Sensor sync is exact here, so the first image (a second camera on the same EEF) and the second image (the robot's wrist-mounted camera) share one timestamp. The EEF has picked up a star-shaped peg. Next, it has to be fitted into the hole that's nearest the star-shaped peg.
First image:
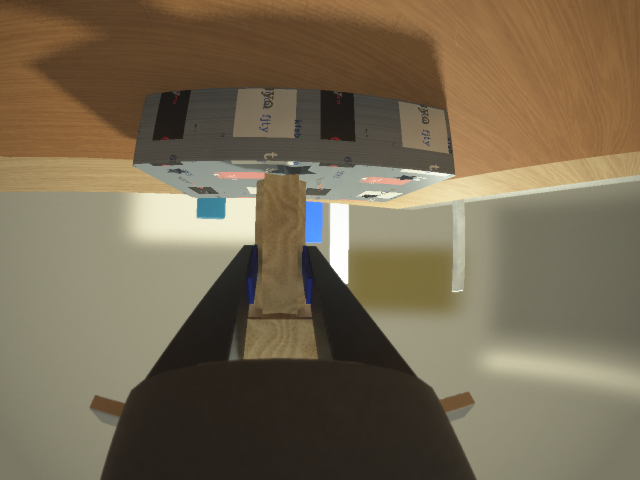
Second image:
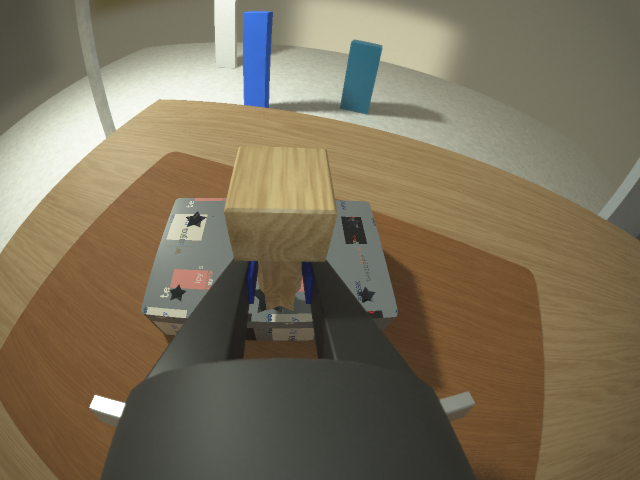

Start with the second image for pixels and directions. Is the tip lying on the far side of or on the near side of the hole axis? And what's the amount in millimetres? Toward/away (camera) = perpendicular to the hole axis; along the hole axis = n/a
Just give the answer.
1.0 mm to the near side

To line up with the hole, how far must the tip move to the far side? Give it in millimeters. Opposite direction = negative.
1.0

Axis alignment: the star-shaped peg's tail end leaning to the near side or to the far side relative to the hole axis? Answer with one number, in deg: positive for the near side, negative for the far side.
2

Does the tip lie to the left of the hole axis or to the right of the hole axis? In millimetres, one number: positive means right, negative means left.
6.4

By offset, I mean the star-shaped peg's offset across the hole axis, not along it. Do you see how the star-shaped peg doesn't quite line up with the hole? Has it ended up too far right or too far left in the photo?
It's ended up too far right.
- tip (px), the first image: [281, 179]
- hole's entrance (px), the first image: [292, 171]
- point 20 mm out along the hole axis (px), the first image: [292, 204]
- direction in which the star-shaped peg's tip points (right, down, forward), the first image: [0.01, -1.00, 0.07]
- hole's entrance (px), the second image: [270, 297]
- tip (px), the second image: [279, 294]
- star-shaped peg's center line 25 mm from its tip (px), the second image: [279, 277]
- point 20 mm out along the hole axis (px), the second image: [270, 283]
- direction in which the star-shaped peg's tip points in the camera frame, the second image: [-0.11, 0.63, 0.77]
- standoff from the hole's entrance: 5.4 mm
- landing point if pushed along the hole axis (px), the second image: [279, 298]
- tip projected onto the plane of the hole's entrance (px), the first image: [281, 170]
